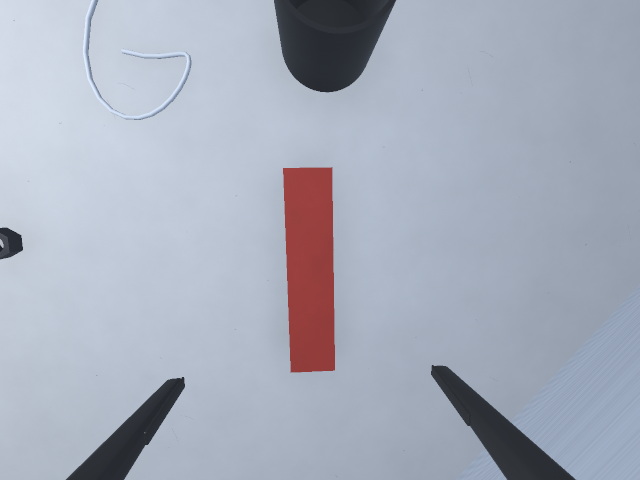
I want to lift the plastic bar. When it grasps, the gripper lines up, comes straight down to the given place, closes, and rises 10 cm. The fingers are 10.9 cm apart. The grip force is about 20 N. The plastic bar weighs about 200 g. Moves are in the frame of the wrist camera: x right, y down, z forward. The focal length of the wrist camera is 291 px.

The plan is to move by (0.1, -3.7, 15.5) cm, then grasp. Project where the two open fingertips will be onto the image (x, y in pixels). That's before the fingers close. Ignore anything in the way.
(260, 264) and (372, 261)

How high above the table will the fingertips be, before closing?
1.6 cm

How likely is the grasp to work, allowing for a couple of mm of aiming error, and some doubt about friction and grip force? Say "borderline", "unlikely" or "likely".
likely

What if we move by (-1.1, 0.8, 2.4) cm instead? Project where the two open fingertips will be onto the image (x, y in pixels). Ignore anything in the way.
(185, 374) and (393, 364)

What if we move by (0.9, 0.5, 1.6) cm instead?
(219, 375) and (437, 365)

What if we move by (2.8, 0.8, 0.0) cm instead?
(249, 400) and (492, 388)

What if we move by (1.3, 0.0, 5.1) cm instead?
(245, 341) and (421, 333)
